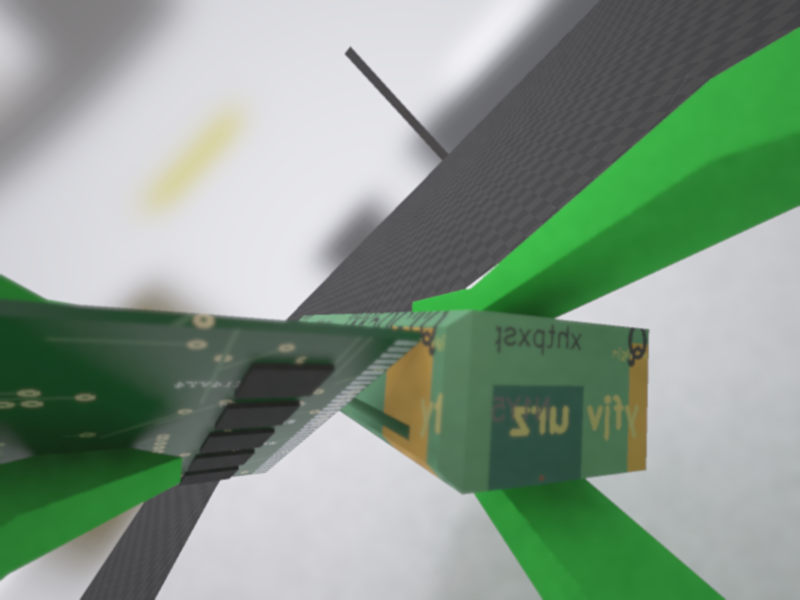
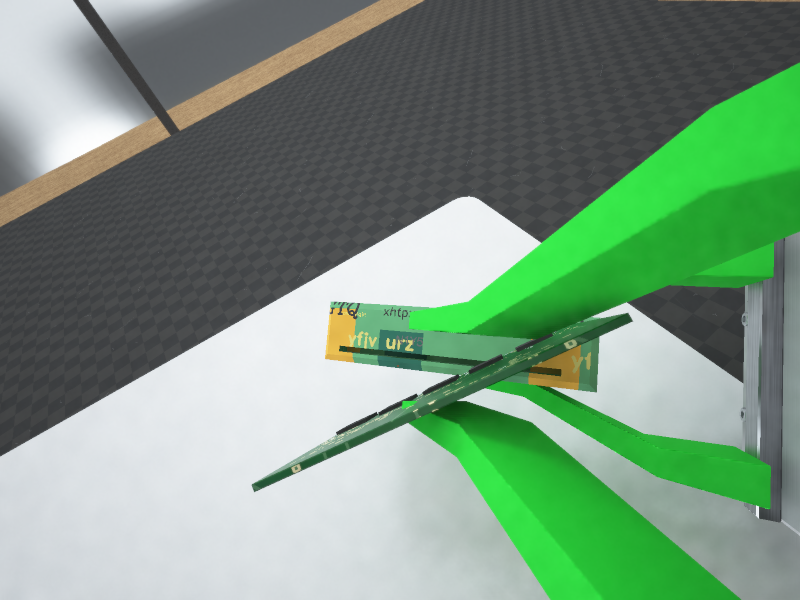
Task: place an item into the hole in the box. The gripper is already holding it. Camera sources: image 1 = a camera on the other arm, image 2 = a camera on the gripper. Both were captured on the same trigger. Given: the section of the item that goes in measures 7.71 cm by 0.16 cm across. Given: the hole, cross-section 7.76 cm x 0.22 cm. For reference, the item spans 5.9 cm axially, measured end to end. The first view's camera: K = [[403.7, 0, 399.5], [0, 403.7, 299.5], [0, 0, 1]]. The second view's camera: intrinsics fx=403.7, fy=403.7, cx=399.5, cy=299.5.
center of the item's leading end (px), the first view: [319, 423]
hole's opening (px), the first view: [331, 390]
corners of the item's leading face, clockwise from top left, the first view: [267, 465], [414, 335], [416, 345], [268, 471]
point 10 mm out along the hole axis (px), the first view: [287, 390]
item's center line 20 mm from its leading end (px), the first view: [214, 430]
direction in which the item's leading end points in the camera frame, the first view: [0.83, 0.10, 0.55]
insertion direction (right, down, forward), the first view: [0.90, 0.10, 0.43]
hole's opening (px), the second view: [438, 359]
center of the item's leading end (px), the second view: [457, 379]
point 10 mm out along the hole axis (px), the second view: [430, 360]
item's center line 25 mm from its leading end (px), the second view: [447, 388]
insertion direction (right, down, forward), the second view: [0.36, 0.10, 0.93]
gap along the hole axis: 4.5 mm
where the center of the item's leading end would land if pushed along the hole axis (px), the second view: [460, 378]
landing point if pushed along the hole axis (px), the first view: [340, 422]

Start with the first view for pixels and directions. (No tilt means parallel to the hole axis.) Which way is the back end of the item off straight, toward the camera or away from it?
Toward the camera, by 7°.

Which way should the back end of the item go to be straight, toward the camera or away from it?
Away from the camera, by 7°.

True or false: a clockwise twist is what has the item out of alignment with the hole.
False

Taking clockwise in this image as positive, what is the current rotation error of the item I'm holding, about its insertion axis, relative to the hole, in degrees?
-31°

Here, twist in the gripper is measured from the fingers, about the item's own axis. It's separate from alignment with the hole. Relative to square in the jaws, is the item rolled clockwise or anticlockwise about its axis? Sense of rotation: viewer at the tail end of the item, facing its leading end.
anticlockwise

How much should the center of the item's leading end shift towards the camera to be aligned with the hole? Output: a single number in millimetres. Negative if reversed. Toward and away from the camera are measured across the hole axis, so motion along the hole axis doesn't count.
-6.7

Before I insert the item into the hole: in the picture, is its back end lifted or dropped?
Dropped

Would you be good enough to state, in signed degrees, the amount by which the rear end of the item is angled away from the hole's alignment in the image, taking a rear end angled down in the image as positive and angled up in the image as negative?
+2°

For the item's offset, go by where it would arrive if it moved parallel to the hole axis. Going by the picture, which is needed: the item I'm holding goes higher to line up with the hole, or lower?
higher

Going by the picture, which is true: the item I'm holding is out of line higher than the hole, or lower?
lower

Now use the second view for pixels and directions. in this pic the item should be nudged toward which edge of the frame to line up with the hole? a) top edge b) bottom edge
a
